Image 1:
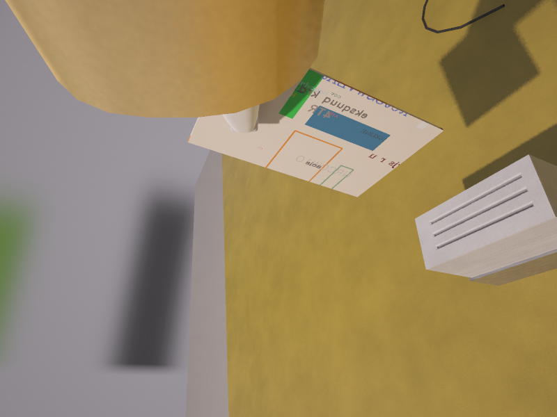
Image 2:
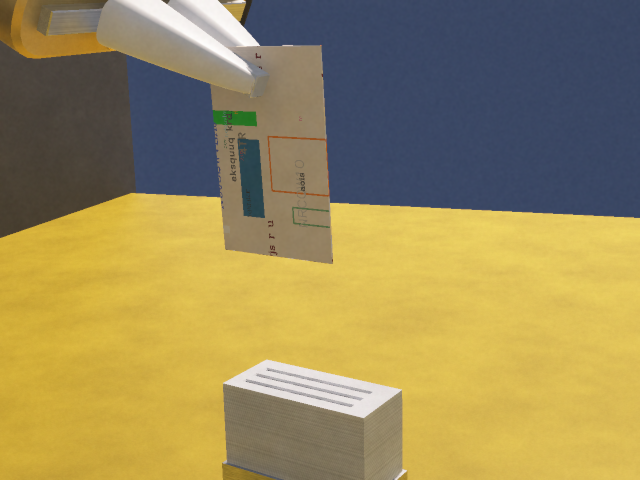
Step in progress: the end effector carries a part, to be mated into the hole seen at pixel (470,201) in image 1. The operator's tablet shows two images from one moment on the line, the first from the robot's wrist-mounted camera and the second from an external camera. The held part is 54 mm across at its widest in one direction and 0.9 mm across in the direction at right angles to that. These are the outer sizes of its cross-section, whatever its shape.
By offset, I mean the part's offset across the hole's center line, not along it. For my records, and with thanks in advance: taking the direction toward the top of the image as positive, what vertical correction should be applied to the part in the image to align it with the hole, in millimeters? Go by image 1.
-4.9 mm
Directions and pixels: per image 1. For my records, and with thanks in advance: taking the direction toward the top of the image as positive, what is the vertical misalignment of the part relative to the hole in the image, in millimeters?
+4.9 mm
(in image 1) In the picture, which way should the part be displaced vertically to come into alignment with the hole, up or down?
Down
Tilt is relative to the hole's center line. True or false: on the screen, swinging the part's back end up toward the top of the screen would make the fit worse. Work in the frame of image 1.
True
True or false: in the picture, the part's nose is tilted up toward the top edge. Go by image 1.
False
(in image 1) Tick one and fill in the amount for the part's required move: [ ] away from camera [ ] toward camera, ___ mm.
Away from camera, 6.3 mm
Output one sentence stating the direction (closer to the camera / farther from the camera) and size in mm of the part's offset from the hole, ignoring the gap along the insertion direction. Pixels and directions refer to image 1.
The part is 6.3 mm closer to the camera.
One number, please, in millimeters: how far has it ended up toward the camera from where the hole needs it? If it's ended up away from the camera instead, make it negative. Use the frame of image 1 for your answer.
+6.3 mm
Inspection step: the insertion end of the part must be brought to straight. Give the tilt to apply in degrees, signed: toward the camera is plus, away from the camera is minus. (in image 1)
-2°
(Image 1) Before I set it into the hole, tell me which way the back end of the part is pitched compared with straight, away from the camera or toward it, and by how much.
Away from the camera by 2°
